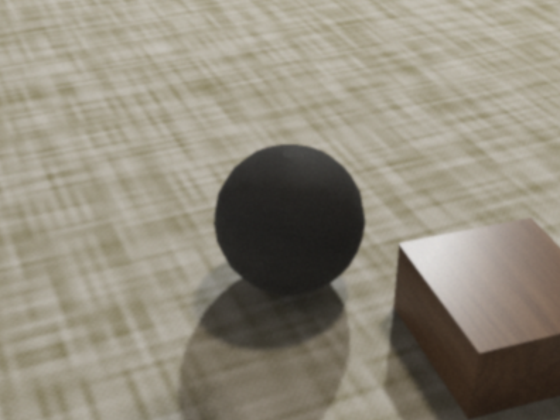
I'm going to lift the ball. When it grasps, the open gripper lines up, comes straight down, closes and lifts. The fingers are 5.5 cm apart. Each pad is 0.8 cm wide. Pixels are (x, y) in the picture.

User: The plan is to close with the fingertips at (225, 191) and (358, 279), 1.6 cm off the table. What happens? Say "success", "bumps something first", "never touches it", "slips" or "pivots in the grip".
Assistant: success
